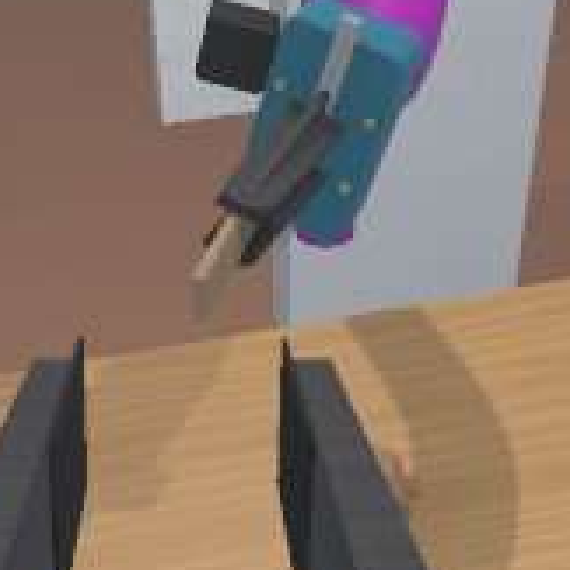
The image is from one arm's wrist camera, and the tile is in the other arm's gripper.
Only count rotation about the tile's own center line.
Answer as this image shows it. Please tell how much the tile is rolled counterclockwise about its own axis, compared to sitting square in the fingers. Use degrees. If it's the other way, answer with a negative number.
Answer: +17.0

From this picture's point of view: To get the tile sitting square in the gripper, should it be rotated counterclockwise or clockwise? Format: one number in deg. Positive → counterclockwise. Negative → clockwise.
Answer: -17.0
